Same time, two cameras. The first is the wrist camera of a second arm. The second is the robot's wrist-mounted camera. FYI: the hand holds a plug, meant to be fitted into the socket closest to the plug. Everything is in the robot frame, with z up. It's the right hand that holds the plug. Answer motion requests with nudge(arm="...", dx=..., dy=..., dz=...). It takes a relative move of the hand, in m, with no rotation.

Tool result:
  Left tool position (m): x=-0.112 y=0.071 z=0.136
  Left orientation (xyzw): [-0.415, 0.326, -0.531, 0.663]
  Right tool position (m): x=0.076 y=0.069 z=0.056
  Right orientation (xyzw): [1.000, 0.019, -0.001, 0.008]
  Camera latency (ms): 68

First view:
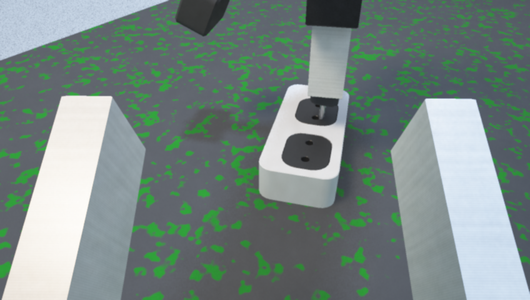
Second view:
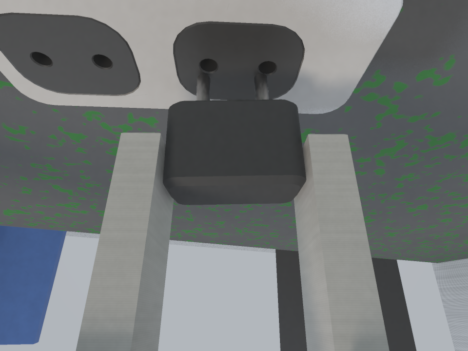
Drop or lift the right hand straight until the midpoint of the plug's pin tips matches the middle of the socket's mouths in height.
nudge(arm="right", dx=0.000, dy=0.000, dz=-0.001)

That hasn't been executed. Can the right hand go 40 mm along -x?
nudge(arm="right", dx=-0.040, dy=0.000, dz=0.000)
